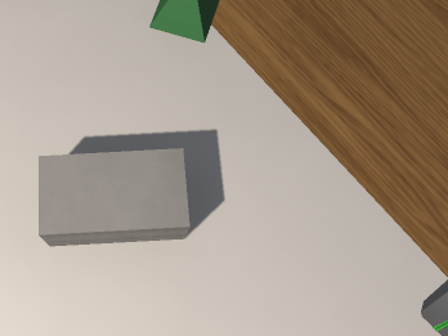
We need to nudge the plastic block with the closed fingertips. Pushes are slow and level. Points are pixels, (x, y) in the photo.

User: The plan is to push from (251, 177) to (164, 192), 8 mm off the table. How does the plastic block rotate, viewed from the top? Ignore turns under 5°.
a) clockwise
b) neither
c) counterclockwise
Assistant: b
